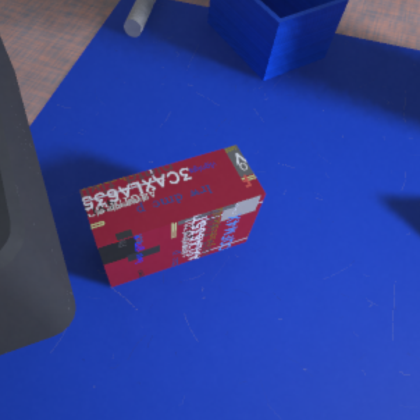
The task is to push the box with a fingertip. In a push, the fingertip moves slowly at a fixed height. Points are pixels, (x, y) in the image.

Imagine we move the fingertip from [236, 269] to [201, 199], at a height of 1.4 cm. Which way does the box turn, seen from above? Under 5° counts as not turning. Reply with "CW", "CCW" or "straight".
CCW
